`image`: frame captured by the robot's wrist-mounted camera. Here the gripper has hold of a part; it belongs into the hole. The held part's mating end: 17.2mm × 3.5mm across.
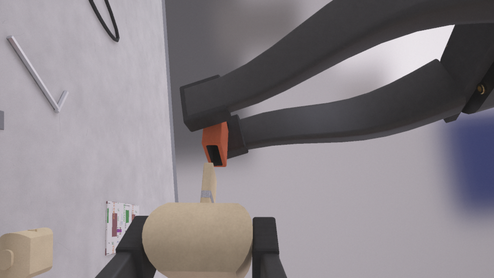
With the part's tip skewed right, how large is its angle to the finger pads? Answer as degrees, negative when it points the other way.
0
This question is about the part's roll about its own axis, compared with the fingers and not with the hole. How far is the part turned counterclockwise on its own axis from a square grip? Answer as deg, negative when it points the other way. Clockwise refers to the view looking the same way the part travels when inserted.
0
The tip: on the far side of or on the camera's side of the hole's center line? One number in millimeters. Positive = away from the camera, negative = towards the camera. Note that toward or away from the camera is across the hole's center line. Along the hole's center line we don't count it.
-1
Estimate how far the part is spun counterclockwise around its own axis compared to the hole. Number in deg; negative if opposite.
-3
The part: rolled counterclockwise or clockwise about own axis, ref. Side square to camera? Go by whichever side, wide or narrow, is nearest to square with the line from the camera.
Counterclockwise
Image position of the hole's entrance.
[214, 156]
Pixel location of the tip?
[210, 171]
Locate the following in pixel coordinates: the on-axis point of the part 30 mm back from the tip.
[204, 249]
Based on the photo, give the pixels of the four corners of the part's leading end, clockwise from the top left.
[204, 162], [212, 162], [216, 180], [208, 180]
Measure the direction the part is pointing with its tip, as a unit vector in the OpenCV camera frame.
[0.01, -0.85, 0.52]
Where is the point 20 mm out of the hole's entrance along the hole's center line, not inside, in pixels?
[211, 202]
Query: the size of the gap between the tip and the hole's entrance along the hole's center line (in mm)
8 mm
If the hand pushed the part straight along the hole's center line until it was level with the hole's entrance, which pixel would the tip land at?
[212, 154]
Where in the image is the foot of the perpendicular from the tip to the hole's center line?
[213, 173]
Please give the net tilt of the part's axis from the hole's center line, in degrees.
0°
